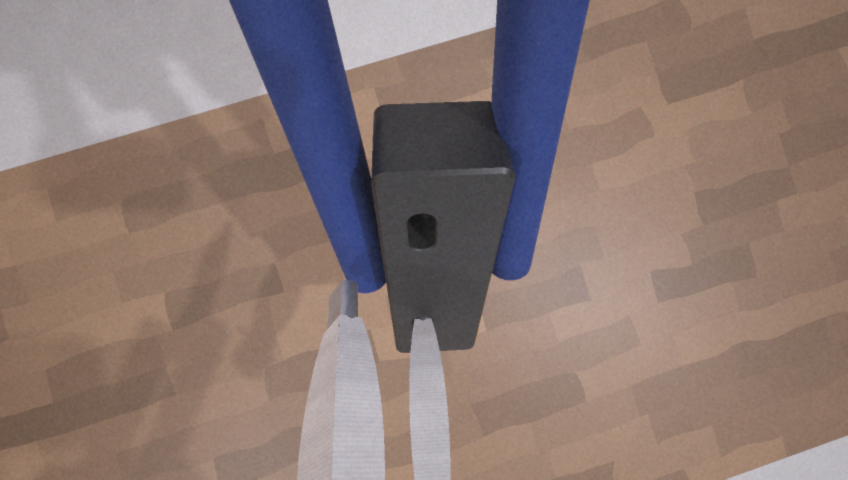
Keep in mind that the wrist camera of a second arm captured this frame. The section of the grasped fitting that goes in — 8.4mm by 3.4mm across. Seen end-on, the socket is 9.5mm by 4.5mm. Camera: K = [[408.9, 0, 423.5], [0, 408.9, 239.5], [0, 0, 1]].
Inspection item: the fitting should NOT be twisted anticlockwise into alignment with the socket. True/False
False

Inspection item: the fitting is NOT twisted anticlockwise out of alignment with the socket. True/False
True

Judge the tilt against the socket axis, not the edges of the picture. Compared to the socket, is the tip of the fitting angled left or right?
Left.

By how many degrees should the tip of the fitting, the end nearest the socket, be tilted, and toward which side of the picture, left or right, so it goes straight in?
2° to the right

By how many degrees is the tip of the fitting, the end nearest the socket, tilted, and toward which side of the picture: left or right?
2° to the left

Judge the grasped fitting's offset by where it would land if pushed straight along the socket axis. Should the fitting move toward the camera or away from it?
toward

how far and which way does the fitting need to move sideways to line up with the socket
13.3 mm right

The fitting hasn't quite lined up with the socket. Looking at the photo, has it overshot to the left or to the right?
It has overshot to the left.

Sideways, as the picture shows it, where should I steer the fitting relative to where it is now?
Further right
